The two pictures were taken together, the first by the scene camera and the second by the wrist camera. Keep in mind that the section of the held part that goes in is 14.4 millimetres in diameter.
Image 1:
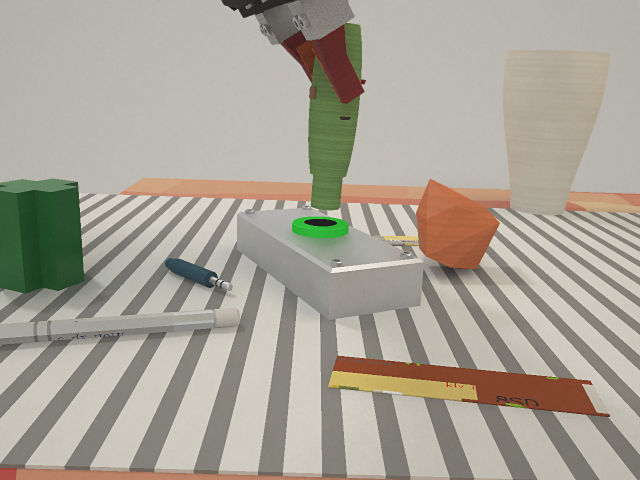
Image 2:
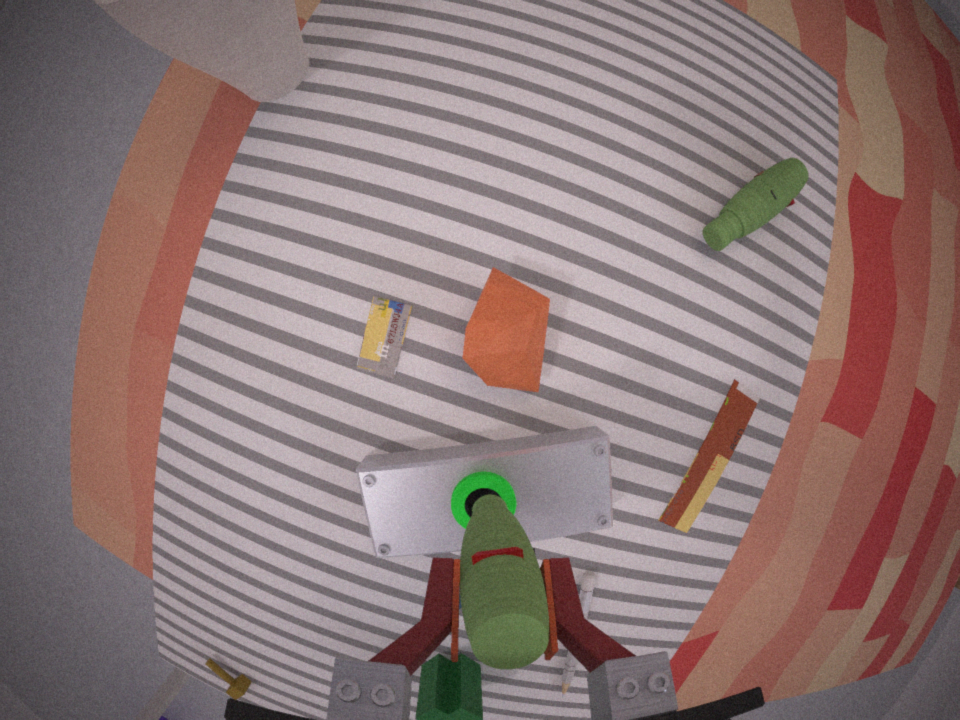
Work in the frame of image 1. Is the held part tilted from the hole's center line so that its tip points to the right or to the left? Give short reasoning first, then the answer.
Tip at (325, 207)
50 mm back along its center line: (334, 103)
If it were straight, that would be at (329, 102)
The difference has a component of 5.1 px to the right
At about 2.13 px/mm, that's 5.1 / 2.13 = 2.4 mm
Its back end leans asin(2.4 / 50) = 3° that way, so its tip points to the left
=> Left
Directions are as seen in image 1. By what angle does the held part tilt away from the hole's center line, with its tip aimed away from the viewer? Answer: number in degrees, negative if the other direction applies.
-1
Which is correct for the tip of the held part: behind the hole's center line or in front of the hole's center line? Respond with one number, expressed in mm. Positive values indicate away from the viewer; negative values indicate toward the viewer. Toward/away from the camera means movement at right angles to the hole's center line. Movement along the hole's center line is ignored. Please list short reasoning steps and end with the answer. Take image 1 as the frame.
Image 1: tip at (325, 207), hole at (320, 222)
Image 2: tip at (489, 510), hole at (483, 505)
Let g be the gap along the axis, d the offset away from image 1's camera, and s the offset to the right in image 1
s ≈ 2.0 mm
In image 1 it looks 7.5 mm out along the axis: 0.97 g + 0.23 d = 7.5
In image 2 it looks 2.3 mm across the axis (right is positive): -0.9 d + 0.43 s = 2.3
Solving: g = 8.1 mm, d = -1.6 mm
=> -1.6
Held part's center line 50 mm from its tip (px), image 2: (498, 570)
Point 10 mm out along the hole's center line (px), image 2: (484, 515)
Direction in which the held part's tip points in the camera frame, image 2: [-0.02, -0.03, 1.00]
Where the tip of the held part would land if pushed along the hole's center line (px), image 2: (488, 502)
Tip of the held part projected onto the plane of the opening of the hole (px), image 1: (324, 223)
